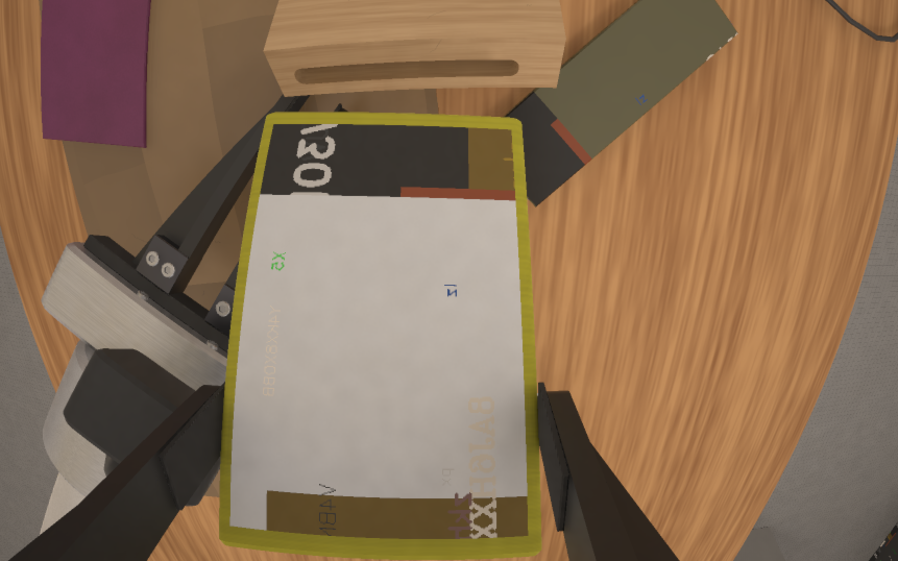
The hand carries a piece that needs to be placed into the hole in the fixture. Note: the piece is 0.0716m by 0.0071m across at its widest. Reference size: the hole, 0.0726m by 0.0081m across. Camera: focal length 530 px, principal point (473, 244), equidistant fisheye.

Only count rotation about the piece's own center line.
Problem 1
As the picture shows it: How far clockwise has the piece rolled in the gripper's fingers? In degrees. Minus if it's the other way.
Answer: 5.9
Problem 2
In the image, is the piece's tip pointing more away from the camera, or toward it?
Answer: away
